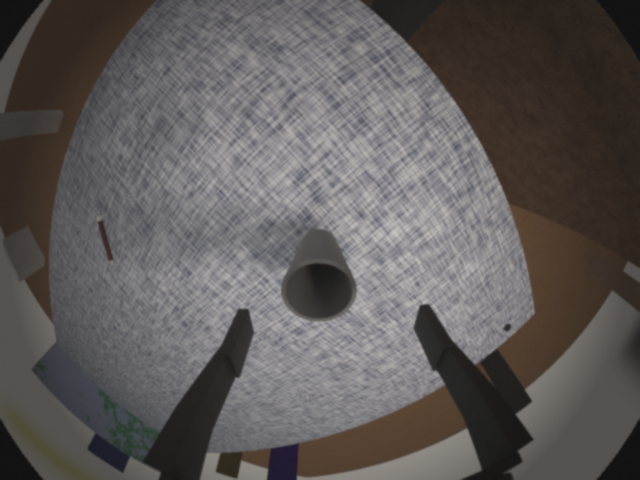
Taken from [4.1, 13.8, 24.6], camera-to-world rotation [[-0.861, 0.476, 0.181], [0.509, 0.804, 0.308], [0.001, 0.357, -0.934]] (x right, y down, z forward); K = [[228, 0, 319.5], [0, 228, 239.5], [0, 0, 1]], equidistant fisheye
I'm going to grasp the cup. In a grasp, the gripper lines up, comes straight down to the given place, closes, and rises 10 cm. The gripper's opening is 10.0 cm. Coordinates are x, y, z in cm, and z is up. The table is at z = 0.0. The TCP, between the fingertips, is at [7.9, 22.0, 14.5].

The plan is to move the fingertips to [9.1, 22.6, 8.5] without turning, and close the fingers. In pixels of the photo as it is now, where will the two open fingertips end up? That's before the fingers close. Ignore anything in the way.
[263, 284] and [380, 282]

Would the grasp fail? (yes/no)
no

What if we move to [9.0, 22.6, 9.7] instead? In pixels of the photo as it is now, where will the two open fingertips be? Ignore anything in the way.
[261, 291] and [385, 289]

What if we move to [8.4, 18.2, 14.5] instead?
[204, 276] and [386, 276]
